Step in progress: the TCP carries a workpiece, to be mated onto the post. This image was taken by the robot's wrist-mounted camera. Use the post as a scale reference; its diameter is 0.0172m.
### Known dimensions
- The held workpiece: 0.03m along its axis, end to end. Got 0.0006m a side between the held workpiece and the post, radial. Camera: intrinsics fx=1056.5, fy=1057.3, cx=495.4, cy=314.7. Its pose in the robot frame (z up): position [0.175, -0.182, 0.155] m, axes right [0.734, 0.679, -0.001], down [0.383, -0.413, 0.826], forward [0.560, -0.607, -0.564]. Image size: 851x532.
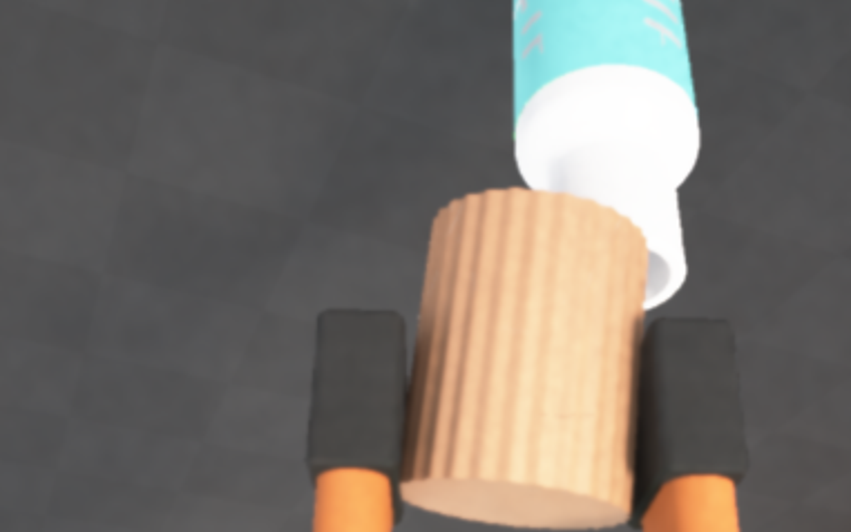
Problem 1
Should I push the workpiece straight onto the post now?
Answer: Not yet. Swing the workpiece's back end 8° right and 13° towards the camera, pivoting on its leading end. Shift the workpiece 8.9 mm right and 16.0 mm away from the camera. Then push it straight on.

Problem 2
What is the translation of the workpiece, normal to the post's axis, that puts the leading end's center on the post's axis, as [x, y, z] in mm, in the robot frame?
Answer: [17.9, -4.0, 0.0]

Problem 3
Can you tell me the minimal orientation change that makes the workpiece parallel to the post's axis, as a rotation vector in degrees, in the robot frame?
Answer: [-14, -5, 0]

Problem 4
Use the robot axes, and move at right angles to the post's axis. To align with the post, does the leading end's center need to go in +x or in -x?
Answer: +x

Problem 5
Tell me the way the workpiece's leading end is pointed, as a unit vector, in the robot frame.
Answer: [-0.08, 0.25, -0.97]

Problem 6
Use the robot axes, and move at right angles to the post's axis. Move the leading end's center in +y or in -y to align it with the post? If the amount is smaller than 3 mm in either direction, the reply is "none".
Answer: -y

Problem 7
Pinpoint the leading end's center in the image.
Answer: x=540, y=239

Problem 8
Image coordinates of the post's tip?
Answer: x=616, y=278

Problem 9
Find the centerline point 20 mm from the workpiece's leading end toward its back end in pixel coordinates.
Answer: x=521, y=410

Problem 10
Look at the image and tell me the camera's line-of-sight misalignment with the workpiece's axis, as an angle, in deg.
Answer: 65

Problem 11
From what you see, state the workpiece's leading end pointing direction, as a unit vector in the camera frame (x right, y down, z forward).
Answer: [0.11, -0.93, 0.35]

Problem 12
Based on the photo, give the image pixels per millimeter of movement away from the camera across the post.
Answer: 4.6

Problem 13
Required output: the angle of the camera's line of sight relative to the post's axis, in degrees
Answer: 54

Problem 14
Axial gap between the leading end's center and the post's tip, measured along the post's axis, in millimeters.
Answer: 5.7 mm

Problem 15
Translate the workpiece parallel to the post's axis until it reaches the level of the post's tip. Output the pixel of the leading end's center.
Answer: x=538, y=200

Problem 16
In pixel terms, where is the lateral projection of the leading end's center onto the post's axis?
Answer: x=619, y=314
